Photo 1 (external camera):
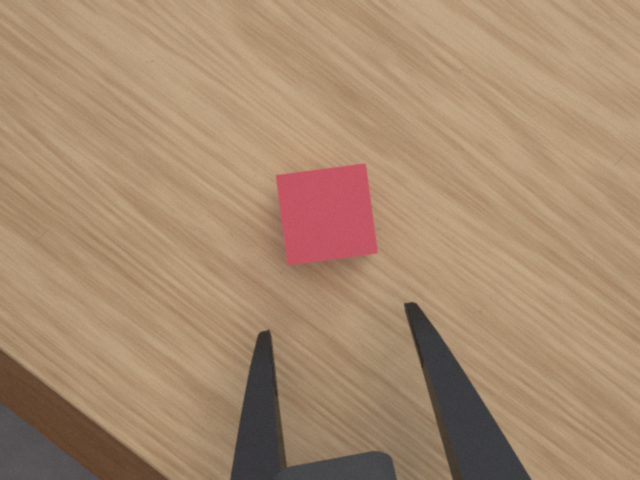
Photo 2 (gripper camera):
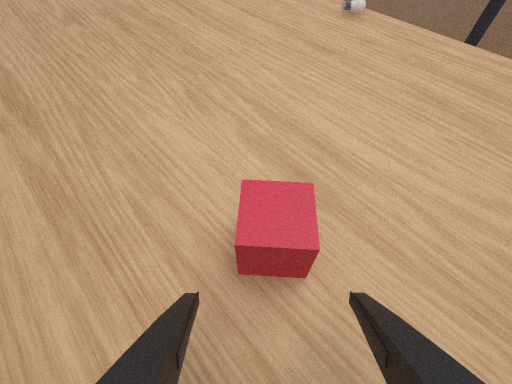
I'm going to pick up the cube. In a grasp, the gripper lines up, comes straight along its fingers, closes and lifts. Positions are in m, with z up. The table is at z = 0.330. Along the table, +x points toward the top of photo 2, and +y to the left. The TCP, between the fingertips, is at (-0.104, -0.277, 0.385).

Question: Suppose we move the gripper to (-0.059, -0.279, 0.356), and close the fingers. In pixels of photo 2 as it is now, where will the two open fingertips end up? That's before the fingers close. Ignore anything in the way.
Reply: (219, 232) and (322, 232)

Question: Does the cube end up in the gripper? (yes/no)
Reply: yes
